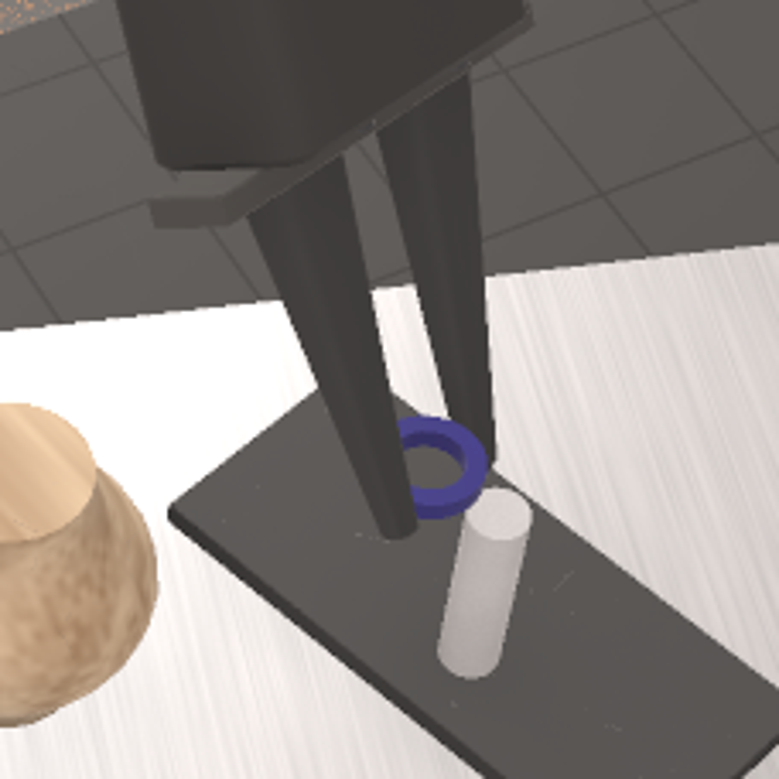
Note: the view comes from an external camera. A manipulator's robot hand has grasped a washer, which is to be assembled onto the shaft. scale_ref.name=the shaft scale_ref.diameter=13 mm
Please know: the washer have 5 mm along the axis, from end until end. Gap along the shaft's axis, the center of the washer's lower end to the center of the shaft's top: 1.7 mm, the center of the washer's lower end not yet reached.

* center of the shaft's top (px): [499, 513]
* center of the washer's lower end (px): [426, 475]
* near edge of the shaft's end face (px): [494, 539]
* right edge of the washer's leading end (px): [484, 486]
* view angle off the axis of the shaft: 38°
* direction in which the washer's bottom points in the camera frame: [-0.06, 0.63, 0.77]
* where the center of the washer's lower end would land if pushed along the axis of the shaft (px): [425, 480]

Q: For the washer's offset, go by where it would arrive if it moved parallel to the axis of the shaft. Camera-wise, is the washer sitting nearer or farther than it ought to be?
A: farther

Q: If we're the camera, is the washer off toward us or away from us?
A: away from us

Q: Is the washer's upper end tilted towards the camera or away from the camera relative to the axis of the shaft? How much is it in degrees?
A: 3° away

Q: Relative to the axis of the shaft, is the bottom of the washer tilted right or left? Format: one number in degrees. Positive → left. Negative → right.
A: -1

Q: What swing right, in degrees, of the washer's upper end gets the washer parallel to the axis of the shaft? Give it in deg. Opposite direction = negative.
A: +1
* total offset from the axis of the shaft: 16.2 mm
